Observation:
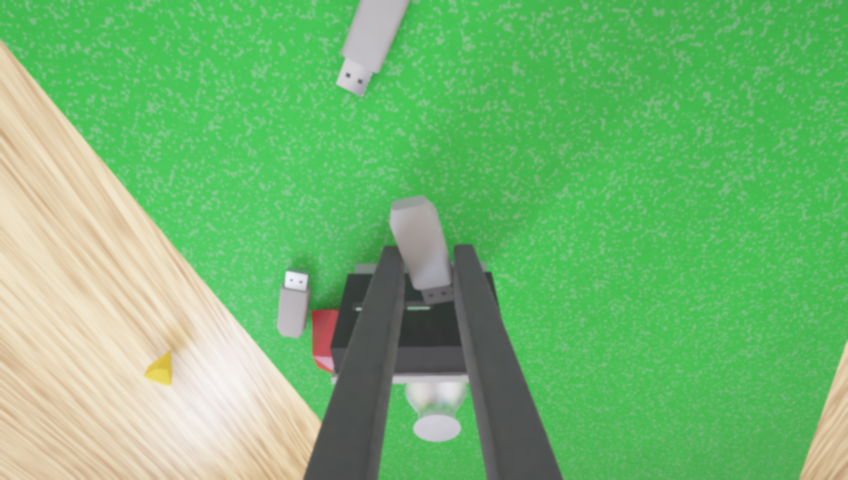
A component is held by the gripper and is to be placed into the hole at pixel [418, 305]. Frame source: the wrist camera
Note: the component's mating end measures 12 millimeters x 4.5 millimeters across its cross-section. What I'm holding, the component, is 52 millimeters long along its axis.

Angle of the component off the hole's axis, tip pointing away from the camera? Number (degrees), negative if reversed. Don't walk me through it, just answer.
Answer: 8
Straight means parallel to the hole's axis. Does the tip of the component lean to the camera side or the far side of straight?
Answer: It leans to the far side, by 8°.
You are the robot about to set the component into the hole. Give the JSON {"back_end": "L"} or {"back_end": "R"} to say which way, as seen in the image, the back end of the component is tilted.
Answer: {"back_end": "L"}
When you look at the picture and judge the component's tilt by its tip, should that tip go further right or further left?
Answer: The tip should go further left.
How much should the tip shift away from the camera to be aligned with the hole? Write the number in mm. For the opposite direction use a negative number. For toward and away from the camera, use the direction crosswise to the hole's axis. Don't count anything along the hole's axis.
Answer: 4.6
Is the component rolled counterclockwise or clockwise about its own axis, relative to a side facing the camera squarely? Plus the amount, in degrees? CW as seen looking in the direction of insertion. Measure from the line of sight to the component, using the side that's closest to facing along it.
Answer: clockwise, 11°
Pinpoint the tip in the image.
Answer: [439, 298]
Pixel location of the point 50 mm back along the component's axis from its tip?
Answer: [409, 207]
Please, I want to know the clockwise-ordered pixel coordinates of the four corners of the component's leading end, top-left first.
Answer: [425, 296], [453, 292], [454, 300], [426, 305]
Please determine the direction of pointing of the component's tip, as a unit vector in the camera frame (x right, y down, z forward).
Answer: [0.23, 0.72, 0.66]
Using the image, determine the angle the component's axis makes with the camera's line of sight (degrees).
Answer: 40°
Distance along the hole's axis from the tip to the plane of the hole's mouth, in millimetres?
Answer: 8.0 mm
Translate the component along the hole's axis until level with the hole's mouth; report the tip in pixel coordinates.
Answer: [439, 312]
